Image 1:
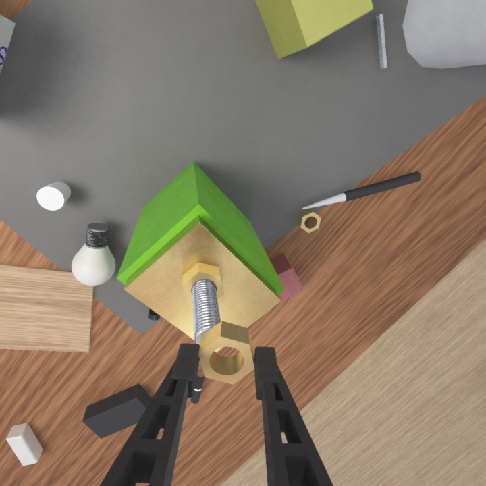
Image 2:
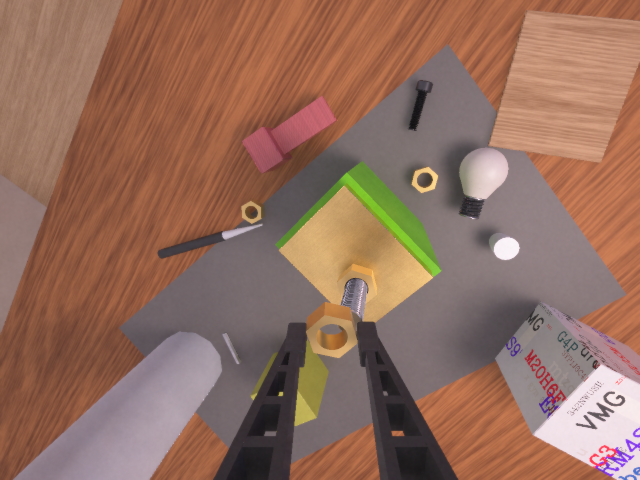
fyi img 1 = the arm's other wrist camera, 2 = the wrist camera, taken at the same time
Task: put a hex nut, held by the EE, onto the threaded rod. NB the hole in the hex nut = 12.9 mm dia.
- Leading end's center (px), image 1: (227, 343)
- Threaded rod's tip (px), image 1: (209, 340)
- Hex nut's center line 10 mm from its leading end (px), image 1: (226, 360)
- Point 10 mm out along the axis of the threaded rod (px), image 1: (211, 359)
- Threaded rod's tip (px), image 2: (349, 322)
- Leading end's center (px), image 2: (331, 322)
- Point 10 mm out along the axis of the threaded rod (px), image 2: (346, 334)
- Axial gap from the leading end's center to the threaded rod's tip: 2 mm
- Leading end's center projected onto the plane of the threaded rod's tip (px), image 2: (332, 320)
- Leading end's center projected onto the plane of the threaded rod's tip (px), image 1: (227, 339)
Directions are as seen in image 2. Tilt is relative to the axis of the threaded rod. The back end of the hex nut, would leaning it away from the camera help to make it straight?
No
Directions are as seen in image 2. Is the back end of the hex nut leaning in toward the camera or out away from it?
away
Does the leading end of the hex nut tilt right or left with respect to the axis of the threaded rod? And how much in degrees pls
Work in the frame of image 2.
Left, 11°
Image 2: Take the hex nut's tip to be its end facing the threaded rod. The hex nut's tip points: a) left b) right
a
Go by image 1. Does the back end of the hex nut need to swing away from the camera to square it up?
Yes
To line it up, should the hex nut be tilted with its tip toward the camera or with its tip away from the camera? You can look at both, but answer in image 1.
Tilt it 7° with its tip toward the camera.
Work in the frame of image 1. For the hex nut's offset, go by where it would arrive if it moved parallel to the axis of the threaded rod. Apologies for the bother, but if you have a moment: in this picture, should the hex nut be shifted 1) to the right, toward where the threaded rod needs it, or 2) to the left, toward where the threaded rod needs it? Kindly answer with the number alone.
2
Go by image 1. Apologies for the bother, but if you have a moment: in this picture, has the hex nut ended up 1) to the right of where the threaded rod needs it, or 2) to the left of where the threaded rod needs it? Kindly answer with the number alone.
1
